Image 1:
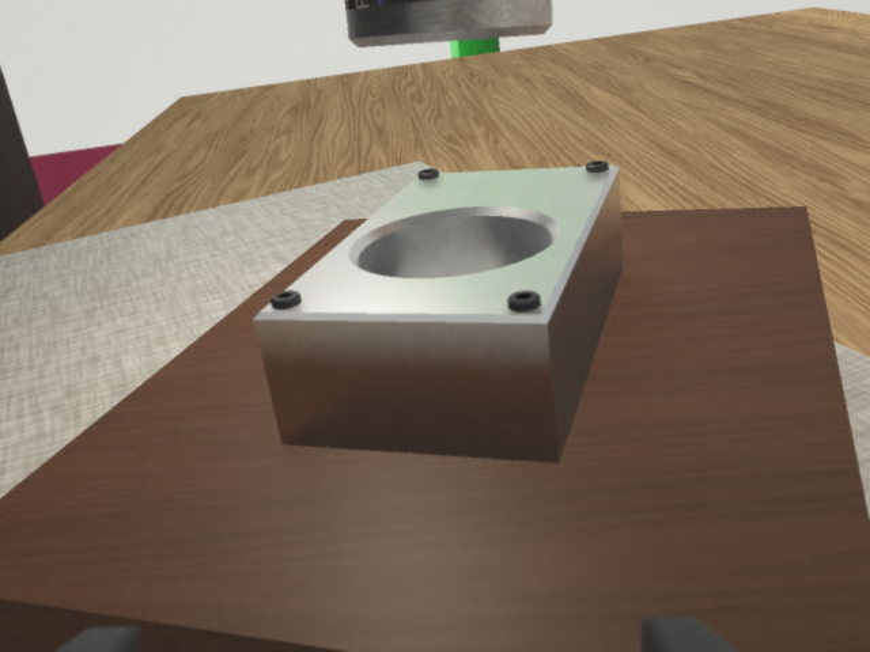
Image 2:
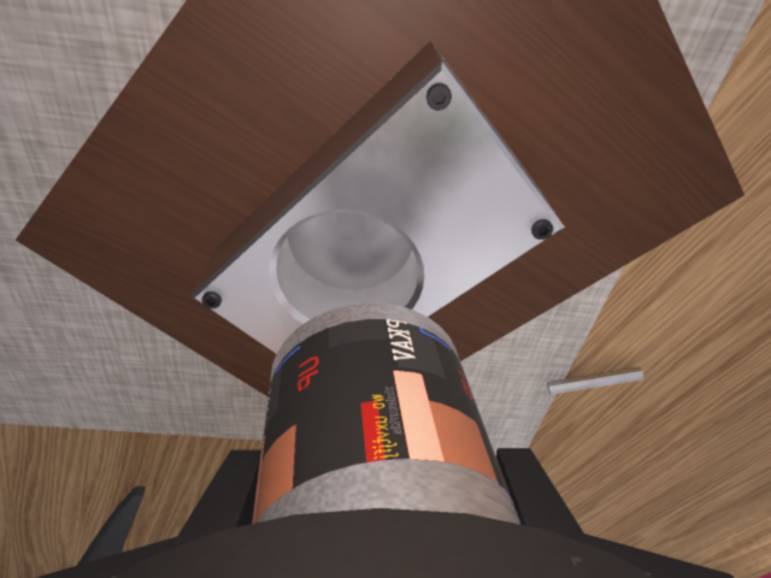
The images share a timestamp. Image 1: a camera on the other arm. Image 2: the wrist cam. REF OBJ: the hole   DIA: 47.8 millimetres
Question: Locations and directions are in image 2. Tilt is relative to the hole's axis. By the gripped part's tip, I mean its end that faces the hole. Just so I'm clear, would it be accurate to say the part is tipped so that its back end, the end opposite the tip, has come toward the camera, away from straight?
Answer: Yes
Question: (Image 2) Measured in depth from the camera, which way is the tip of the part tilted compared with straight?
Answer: Away from the camera
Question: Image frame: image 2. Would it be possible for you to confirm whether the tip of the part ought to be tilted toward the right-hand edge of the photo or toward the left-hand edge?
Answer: It ought to be tilted toward the right-hand edge.
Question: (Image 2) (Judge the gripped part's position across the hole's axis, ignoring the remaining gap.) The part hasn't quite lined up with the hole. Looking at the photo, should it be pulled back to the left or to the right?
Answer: It should be pulled back to the left.
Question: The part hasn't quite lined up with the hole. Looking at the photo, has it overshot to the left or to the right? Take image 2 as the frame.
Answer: It has overshot to the right.
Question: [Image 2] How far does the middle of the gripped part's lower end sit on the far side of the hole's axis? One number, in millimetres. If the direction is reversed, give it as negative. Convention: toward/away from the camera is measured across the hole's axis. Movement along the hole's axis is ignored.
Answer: -3.4
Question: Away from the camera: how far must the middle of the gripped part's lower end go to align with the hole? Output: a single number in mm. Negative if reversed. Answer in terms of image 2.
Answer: +3.4
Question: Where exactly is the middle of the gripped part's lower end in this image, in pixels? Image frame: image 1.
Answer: (450, 41)
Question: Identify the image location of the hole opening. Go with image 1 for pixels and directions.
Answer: (453, 238)
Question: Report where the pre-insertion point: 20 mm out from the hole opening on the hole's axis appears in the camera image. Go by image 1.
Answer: (443, 158)
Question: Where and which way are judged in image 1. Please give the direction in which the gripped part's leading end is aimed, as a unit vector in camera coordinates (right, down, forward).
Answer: [0.07, 0.95, 0.30]
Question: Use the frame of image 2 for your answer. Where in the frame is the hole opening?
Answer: (347, 279)
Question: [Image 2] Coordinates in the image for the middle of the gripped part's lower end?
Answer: (366, 374)
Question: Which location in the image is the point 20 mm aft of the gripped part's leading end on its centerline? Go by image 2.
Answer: (373, 438)
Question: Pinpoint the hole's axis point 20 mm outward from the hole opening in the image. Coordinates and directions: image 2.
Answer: (343, 318)
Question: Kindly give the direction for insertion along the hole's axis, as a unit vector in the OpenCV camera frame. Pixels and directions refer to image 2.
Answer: [-0.01, -0.61, 0.79]
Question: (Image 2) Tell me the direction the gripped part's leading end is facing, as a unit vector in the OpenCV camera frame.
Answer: [-0.11, -0.56, 0.82]
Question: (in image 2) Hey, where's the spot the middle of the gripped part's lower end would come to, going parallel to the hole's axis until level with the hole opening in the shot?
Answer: (368, 272)
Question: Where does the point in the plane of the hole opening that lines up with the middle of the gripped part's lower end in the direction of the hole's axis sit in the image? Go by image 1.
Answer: (472, 228)
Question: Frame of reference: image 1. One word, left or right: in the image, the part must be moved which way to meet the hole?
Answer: left
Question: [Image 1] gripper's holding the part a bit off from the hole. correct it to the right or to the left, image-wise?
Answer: to the left
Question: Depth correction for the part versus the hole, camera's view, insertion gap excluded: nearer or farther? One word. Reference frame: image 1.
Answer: nearer
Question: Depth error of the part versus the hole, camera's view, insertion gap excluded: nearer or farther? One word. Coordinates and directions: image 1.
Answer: farther
